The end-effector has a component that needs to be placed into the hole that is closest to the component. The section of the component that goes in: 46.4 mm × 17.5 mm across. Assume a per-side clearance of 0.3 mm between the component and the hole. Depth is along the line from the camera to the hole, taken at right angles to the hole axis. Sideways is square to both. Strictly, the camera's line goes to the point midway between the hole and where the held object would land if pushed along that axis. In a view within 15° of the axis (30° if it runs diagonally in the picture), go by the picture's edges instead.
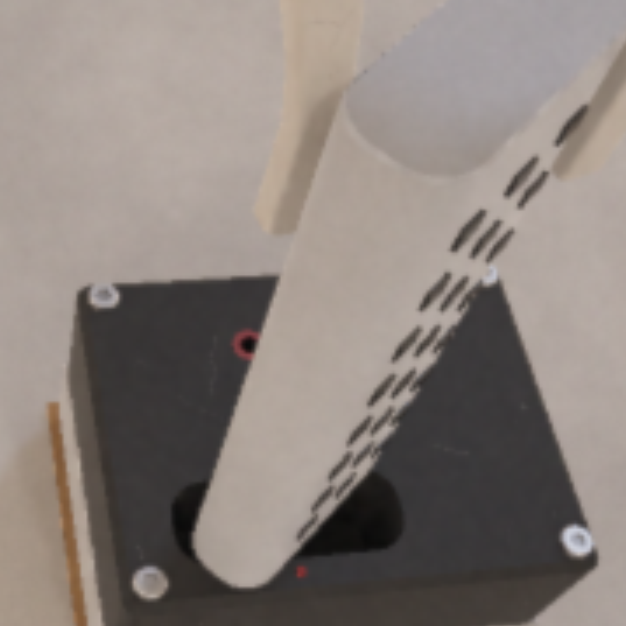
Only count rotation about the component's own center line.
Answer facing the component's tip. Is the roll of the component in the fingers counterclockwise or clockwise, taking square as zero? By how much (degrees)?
31.0 degrees clockwise
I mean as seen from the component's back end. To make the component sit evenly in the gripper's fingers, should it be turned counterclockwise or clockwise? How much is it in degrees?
31.0 degrees clockwise
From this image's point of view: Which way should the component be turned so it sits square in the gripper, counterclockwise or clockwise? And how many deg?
31.0 degrees clockwise
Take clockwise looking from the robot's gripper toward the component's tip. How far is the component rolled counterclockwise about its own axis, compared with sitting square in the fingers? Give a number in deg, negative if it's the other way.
+31.0
